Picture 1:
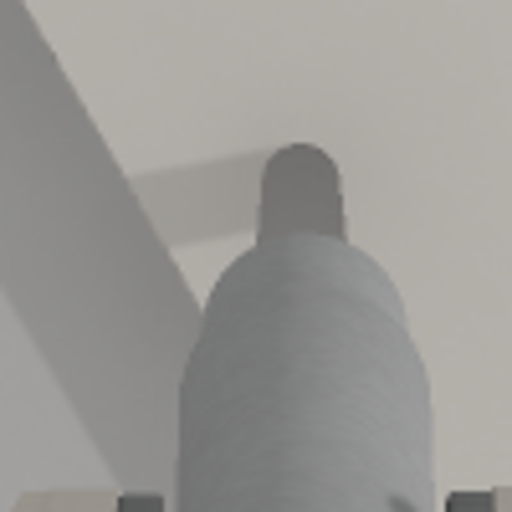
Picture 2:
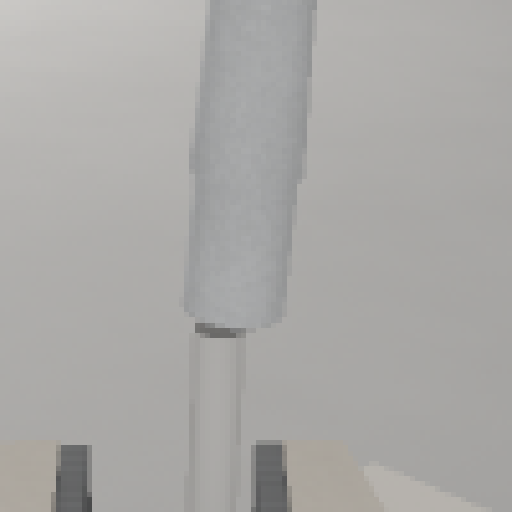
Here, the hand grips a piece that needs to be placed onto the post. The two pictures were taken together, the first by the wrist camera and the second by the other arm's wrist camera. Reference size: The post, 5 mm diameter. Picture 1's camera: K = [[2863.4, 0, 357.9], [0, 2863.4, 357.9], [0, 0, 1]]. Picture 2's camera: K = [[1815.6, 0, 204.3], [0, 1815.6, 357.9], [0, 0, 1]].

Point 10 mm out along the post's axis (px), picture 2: (223, 231)
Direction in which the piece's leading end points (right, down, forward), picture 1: [-0.02, -0.23, 0.97]
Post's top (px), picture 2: (219, 328)
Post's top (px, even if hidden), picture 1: (302, 299)
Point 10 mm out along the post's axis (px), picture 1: (303, 336)
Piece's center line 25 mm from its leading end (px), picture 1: (305, 473)
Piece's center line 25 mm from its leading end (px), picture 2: (256, 60)
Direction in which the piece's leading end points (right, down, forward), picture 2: [-0.08, 0.93, 0.37]
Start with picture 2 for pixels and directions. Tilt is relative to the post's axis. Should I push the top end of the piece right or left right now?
Left
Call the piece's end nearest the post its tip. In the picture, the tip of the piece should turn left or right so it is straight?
right
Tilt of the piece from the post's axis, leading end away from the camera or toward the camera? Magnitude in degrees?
Toward, 1°
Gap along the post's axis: 2 mm
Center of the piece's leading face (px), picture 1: (304, 332)
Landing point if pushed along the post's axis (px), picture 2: (232, 327)
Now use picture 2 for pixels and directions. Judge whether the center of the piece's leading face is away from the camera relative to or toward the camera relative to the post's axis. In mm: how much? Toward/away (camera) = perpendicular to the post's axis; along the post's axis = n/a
Away, 1 mm
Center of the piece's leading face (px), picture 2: (232, 312)
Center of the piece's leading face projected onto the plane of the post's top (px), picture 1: (304, 327)
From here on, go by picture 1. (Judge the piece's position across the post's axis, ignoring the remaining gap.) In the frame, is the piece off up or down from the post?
down
